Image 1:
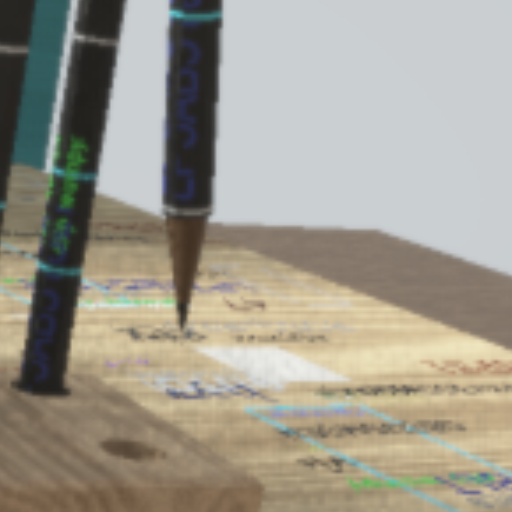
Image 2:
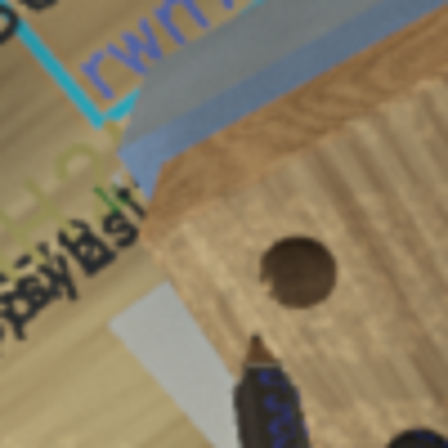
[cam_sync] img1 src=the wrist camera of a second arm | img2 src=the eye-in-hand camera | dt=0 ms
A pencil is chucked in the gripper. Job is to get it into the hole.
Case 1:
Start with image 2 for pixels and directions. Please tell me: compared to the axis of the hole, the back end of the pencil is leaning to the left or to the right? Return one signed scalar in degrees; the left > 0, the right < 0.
-7
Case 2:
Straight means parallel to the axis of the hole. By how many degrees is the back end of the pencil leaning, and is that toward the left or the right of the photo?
7°, toward the right.
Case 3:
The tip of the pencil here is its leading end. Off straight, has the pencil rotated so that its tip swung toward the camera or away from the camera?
Away from the camera
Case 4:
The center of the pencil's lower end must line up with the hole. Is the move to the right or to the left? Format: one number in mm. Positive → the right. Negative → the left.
4.2
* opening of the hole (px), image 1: [132, 450]
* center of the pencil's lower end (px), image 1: [182, 329]
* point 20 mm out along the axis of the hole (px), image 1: [154, 320]
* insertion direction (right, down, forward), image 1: [-0.16, 0.96, 0.23]
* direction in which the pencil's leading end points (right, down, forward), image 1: [-0.03, 0.95, 0.31]
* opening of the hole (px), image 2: [298, 272]
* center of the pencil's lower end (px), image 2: [255, 335]
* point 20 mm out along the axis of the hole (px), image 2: [290, 338]
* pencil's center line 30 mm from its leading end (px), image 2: [272, 433]
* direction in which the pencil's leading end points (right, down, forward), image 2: [-0.13, -0.41, 0.90]
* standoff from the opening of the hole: 19.4 mm
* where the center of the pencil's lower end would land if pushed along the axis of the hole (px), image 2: [264, 271]
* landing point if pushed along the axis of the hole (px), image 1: [160, 454]
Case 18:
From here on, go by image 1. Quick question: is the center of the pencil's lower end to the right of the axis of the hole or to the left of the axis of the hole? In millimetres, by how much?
right, 4.2 mm
